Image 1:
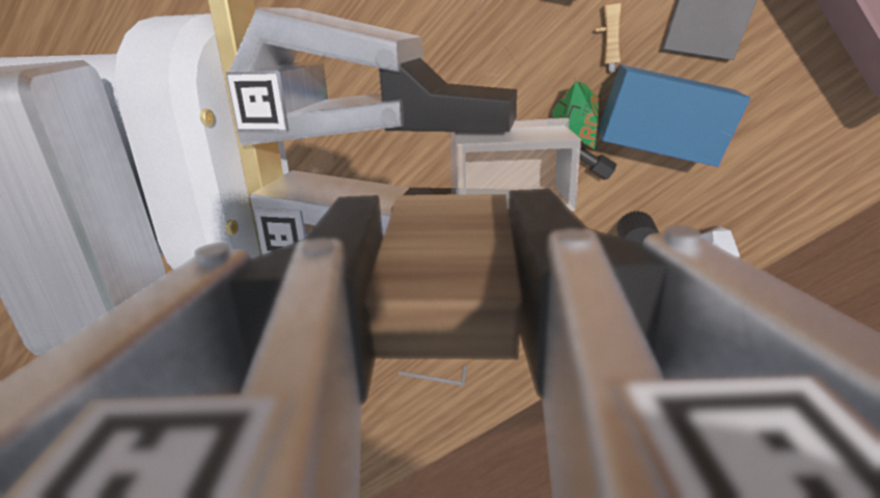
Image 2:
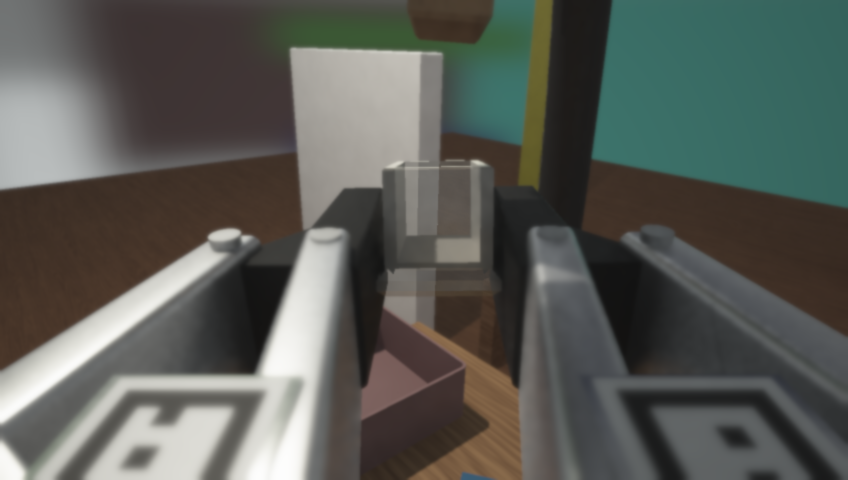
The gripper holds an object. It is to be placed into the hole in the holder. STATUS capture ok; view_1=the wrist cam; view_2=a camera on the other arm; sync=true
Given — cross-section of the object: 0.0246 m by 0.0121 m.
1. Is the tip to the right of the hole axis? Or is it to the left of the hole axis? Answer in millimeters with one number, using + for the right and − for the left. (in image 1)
-18.4

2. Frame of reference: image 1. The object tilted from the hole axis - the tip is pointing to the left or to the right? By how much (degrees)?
5° right

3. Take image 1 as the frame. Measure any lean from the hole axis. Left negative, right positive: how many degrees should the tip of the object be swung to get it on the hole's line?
-5°

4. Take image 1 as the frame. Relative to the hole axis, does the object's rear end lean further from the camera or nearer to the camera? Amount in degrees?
5° further

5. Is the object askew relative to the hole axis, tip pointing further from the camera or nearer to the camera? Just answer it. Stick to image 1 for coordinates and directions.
nearer

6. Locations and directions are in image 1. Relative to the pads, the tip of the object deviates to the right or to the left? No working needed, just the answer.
right
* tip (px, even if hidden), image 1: (451, 217)
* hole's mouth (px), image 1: (518, 179)
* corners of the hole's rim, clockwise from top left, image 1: (465, 152), (572, 148), (568, 204), (466, 208)
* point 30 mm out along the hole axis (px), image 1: (538, 218)
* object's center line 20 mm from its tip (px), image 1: (448, 262)
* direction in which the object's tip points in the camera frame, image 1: [0.05, -0.50, 0.86]
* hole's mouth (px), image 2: (437, 163)
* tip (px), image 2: (447, 32)
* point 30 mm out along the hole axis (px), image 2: (436, 11)
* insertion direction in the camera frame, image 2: [0.01, 0.98, 0.19]
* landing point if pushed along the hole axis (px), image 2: (448, 167)
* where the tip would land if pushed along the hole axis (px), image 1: (449, 188)
